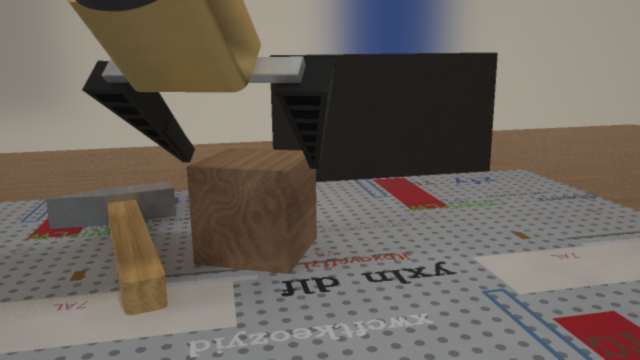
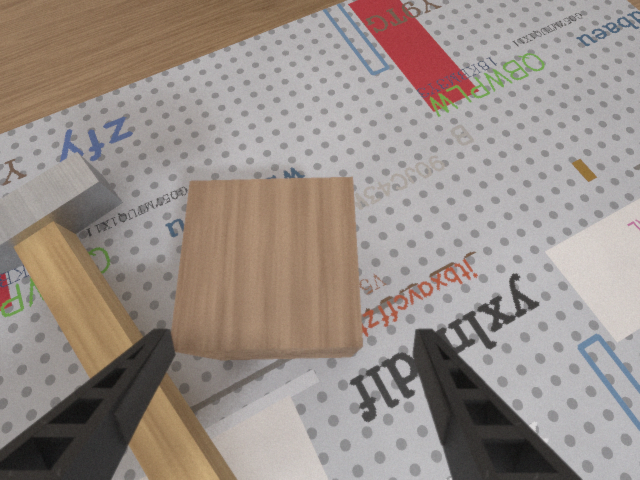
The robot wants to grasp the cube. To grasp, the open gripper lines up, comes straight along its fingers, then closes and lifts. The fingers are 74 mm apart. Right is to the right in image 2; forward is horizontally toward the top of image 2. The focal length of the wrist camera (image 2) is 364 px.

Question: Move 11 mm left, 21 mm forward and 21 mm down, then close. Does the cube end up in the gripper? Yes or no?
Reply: Yes

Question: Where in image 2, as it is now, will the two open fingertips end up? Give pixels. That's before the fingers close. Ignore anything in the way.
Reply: [172, 290] and [366, 289]

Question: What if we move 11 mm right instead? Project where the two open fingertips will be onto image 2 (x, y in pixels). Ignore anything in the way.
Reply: [210, 341] and [451, 341]

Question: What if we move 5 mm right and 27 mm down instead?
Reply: [215, 348] and [411, 348]

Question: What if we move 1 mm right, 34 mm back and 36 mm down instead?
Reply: [200, 445] and [401, 446]

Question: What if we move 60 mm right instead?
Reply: [369, 341] and [613, 341]
